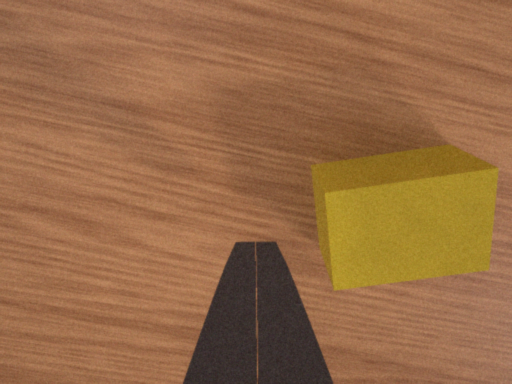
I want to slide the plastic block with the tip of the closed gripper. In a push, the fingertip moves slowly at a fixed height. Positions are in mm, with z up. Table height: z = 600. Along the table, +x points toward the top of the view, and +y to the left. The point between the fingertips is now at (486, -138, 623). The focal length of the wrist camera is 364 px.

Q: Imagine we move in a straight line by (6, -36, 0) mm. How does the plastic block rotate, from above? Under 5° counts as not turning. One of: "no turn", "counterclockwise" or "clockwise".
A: no turn

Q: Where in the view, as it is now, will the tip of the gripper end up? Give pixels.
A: (358, 232)

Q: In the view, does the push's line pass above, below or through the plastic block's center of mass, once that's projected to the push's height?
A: Through it

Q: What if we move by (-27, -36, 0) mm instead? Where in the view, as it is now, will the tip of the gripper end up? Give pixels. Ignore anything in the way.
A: (350, 310)

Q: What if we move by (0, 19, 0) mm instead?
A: (202, 248)

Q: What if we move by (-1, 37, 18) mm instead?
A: (135, 280)
